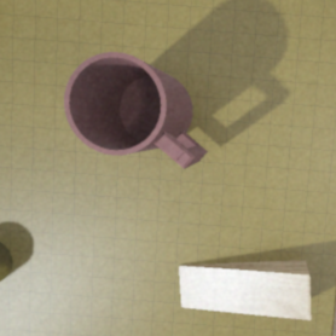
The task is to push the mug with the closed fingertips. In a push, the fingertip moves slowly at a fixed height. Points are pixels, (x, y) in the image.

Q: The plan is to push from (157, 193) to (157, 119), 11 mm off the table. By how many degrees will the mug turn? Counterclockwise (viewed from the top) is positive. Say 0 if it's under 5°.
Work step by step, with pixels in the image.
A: In the image, it goes mostly up.
The center of mass is at (146, 113). Projected to the push's height, it's at (157, 114).
The push's line passes through the center of mass.
Pushing up, through the center of mass, slides it with almost no turn.
Answer: 0
